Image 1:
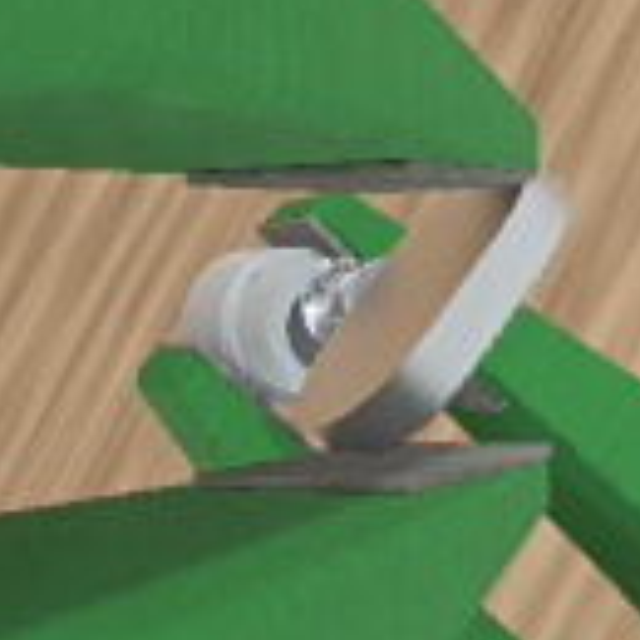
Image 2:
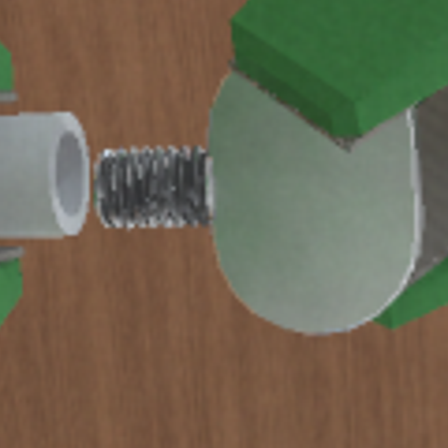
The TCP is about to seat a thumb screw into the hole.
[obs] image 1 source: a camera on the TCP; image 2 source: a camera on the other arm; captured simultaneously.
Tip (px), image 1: (341, 303)
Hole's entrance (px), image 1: (331, 328)
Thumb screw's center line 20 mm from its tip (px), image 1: (428, 304)
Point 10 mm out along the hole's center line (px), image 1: (371, 330)
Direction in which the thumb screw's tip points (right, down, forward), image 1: [-0.32, 0.01, 0.95]
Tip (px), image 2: (104, 189)
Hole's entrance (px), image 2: (70, 174)
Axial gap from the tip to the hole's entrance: 3 mm
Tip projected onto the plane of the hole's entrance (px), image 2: (76, 189)
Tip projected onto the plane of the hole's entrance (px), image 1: (330, 303)

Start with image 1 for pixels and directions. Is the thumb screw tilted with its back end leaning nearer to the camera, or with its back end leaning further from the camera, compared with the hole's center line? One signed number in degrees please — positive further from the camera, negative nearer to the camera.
0

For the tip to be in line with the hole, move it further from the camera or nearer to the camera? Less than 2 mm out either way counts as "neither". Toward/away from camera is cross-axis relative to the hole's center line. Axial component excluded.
neither

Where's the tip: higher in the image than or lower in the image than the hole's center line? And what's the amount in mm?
2 mm higher

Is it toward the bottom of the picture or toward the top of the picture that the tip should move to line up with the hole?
Down
